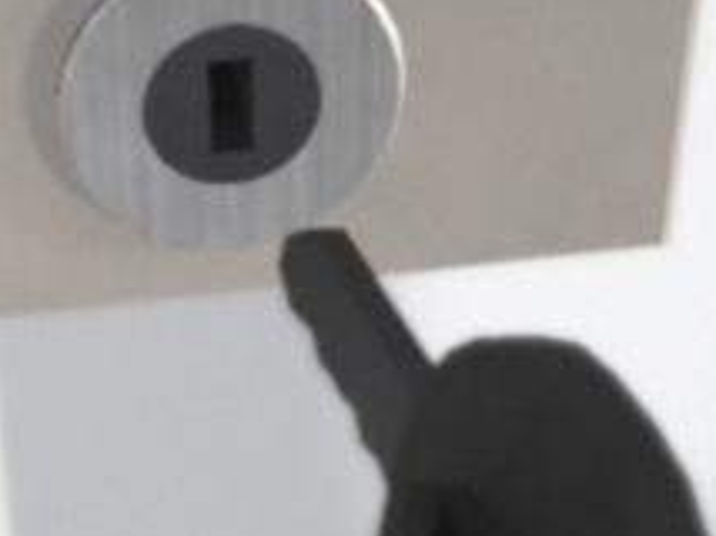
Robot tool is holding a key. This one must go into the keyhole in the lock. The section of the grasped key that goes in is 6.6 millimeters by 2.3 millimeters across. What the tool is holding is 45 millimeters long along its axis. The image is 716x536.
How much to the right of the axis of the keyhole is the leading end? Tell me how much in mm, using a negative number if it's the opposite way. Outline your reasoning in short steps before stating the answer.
Leading end at [299, 250], keyhole at [231, 106]
Gap along the axis ≈ 19.1 mm
Pushed straight in, it lands at [255, 104]
Its miss has a component of 23.4 px right
Scale that way ≈ 14.6 px/mm
Offset = 23.4 / 14.6 = 1.6 mm
Answer: +1.6

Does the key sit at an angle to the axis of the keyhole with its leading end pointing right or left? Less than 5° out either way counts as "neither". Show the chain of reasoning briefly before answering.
Leading end at [299, 250]
20 mm back along its center line: [417, 444]
If it were straight, that would be at [360, 455]
The difference has a component of 58.2 px right
At about 19.7 px/mm, that's 58.2 / 19.7 = 3.0 mm
Its tail end leans asin(3.0 / 20) = 9° that way, so its leading end points left
Answer: left

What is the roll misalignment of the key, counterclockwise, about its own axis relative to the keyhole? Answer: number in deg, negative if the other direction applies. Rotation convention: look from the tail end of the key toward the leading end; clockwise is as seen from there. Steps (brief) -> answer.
Across its leading end, its midline runs from [280, 250] to [317, 250]
Matched to the keyhole, that would run from [280, 254] to [317, 247]
So it's rolled about 13° clockwise
Answer: -13
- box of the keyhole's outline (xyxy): [207, 56, 255, 154]
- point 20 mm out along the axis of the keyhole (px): [274, 261]
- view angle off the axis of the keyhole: 29°
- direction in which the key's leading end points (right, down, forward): [-0.15, -0.56, 0.81]
